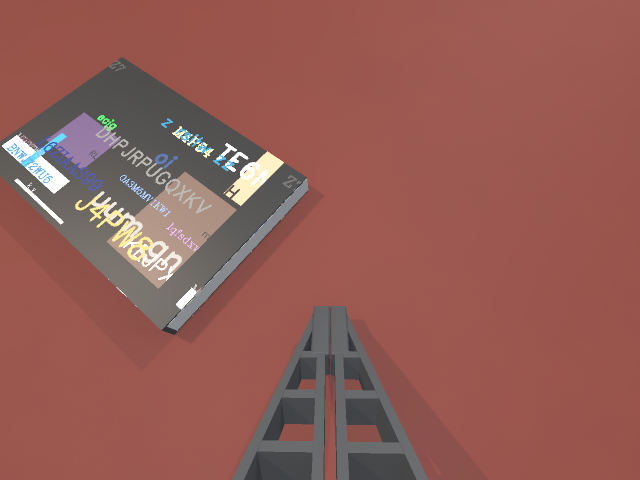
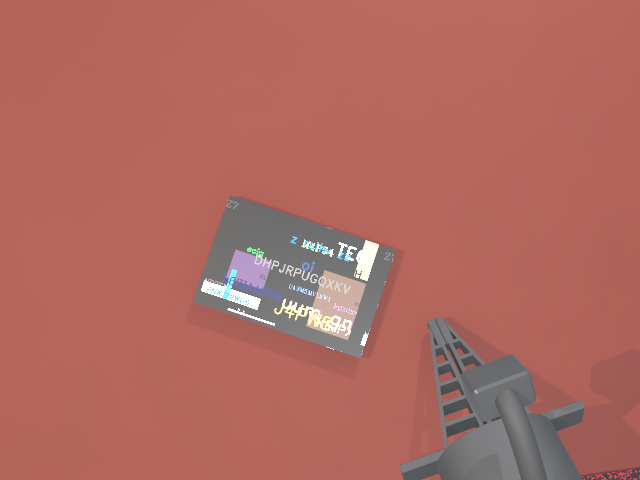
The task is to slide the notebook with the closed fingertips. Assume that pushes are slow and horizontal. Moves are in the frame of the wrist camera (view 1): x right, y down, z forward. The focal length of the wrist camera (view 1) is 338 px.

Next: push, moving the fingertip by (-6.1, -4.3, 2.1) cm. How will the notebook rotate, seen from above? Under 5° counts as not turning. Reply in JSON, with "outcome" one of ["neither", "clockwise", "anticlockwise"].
{"outcome": "neither"}

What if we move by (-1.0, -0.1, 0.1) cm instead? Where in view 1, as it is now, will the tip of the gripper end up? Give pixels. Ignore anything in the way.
(304, 312)

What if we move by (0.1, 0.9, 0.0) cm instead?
(331, 338)

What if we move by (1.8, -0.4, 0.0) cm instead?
(373, 305)
